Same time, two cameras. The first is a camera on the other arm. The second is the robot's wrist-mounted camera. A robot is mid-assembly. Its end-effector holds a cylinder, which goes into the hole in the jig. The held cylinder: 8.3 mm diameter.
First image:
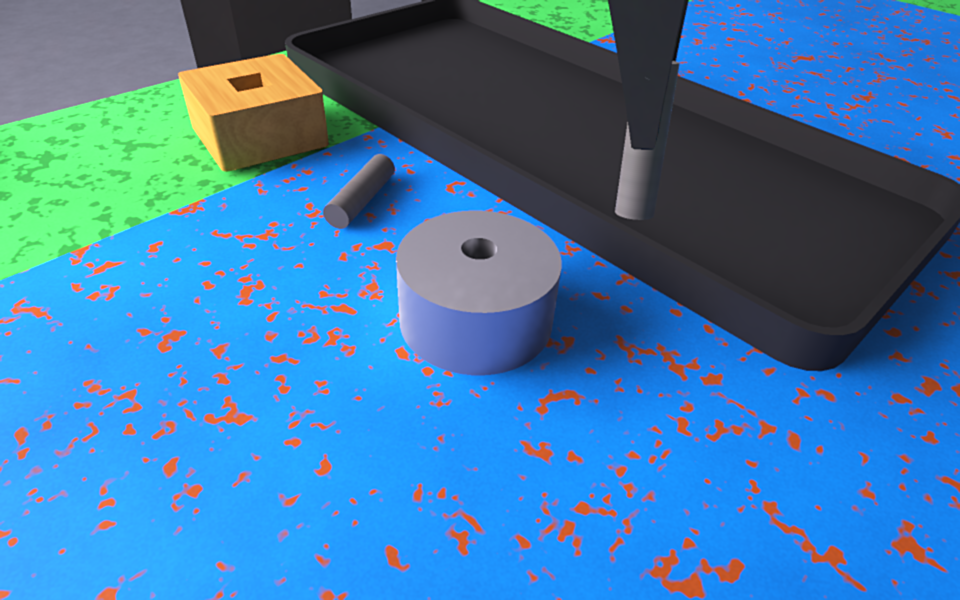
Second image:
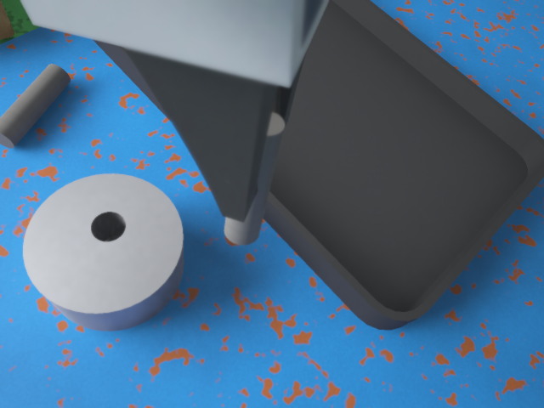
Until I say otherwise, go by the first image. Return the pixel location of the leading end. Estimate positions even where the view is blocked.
[634, 213]

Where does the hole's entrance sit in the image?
[479, 248]

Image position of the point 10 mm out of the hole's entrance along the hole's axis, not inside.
[480, 213]

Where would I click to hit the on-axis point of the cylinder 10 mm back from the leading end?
[641, 168]

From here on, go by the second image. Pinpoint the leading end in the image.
[241, 231]

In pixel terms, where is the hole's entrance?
[108, 226]

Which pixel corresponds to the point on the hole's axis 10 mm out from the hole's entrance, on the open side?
[101, 208]

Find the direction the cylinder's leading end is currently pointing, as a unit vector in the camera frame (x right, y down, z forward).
[-0.17, 0.69, 0.71]

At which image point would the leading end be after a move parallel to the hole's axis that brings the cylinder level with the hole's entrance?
[236, 253]

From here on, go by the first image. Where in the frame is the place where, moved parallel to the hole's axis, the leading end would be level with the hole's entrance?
[622, 265]

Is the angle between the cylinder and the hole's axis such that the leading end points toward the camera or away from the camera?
Toward

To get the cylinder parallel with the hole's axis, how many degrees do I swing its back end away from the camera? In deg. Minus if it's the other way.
-16

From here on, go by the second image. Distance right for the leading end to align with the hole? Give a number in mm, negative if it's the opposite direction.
-31.6
